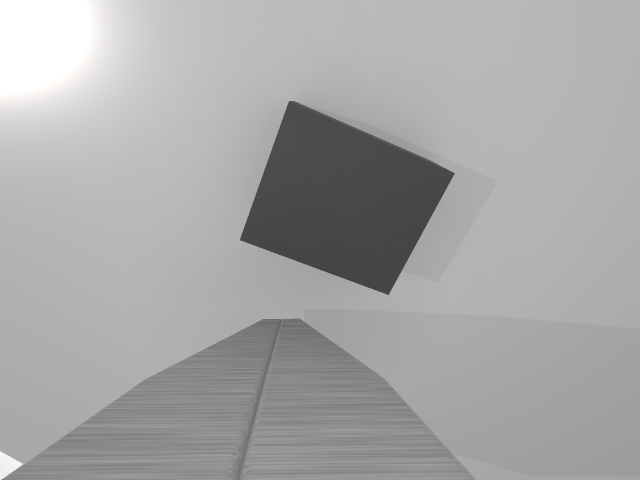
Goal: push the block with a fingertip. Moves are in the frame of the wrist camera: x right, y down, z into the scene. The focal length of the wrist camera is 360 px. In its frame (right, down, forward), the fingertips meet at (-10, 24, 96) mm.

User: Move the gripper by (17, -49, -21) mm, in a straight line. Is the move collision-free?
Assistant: No.

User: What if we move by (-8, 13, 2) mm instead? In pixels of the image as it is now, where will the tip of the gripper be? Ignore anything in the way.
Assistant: (252, 377)
